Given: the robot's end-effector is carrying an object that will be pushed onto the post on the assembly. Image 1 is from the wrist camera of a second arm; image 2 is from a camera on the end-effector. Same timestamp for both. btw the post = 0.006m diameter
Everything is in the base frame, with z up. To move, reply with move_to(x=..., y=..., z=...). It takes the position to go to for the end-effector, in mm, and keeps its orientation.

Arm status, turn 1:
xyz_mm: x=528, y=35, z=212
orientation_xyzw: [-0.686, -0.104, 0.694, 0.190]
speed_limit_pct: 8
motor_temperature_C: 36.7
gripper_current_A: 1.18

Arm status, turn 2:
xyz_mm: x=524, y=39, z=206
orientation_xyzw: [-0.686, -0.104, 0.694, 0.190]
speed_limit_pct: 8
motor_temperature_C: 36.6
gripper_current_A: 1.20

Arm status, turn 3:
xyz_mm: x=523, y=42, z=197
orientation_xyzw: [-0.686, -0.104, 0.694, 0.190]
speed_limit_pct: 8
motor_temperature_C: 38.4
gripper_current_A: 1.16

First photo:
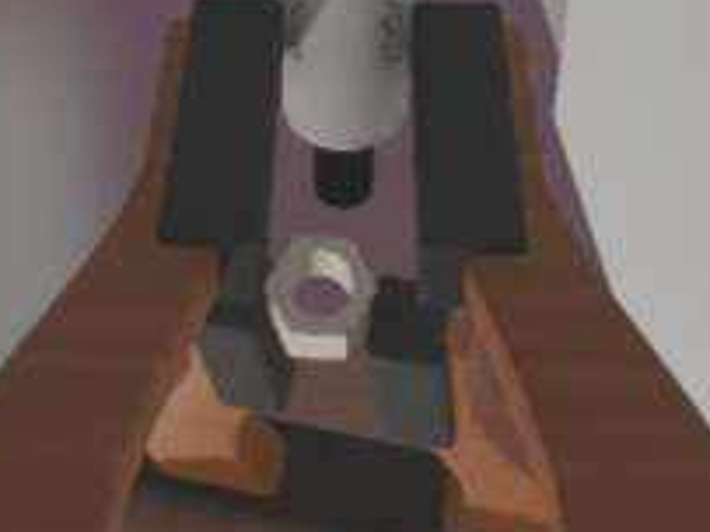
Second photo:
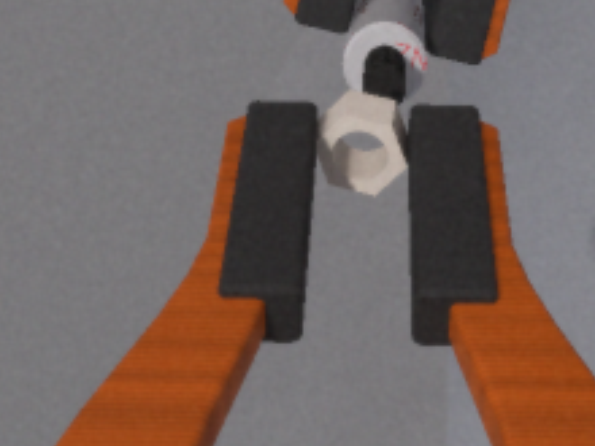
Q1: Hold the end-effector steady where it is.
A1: move_to(x=523, y=42, z=197)
